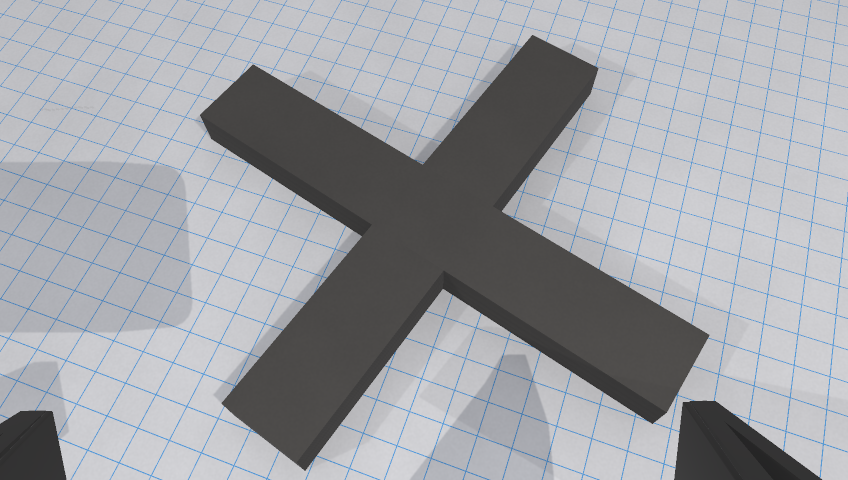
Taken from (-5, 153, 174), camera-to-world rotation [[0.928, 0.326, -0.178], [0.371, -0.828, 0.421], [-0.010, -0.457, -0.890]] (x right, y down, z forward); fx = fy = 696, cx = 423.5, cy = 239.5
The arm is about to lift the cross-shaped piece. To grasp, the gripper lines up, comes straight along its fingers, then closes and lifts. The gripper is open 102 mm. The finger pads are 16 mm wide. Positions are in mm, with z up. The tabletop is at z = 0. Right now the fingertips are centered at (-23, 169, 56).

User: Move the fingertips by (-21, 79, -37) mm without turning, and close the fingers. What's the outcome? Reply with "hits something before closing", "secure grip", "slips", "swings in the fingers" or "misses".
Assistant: misses
